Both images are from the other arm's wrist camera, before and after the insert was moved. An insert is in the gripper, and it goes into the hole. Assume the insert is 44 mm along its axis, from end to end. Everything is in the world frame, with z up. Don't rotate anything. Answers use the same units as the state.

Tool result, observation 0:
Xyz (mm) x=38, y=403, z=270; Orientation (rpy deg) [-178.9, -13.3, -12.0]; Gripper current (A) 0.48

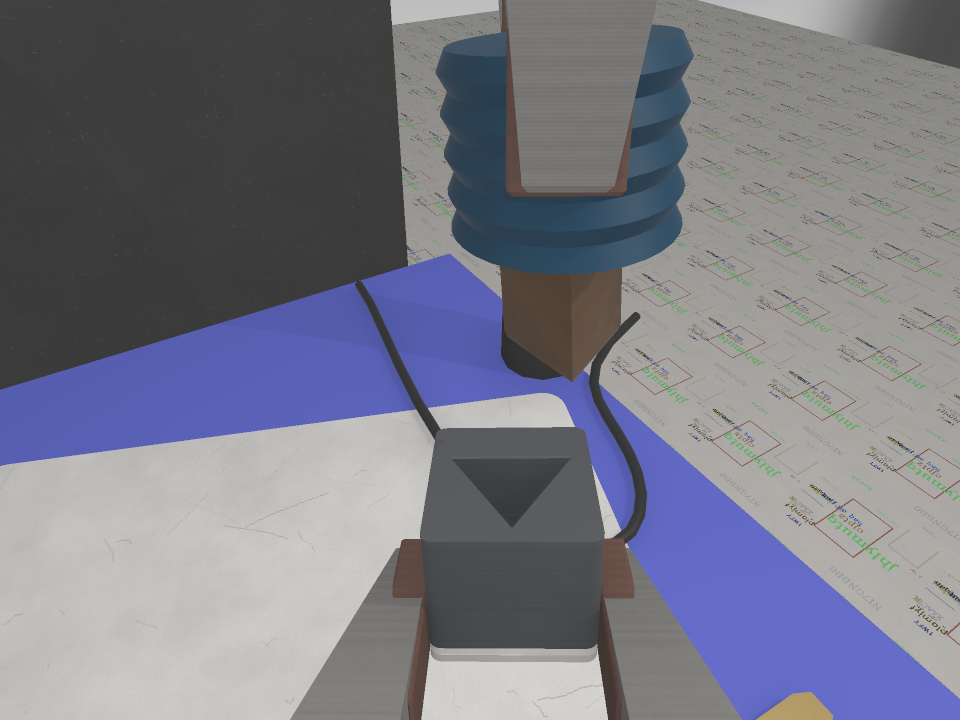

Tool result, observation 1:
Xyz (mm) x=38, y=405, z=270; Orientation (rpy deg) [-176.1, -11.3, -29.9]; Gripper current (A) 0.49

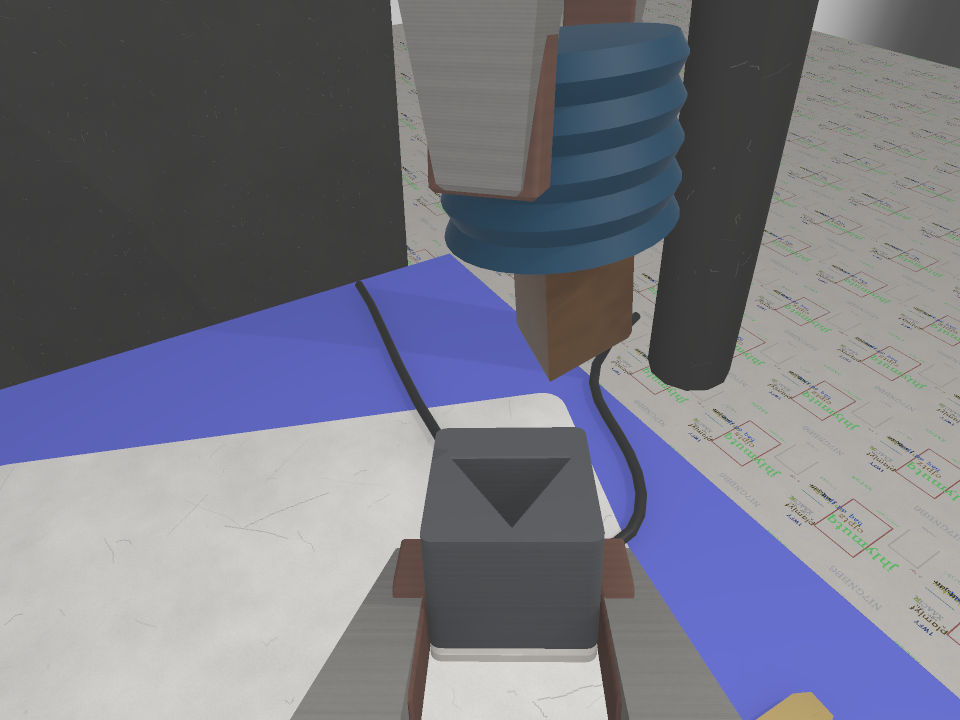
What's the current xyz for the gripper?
x=38, y=405, z=270
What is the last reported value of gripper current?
0.49 A
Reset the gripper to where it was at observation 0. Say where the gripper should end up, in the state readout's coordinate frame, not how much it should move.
x=38, y=403, z=270
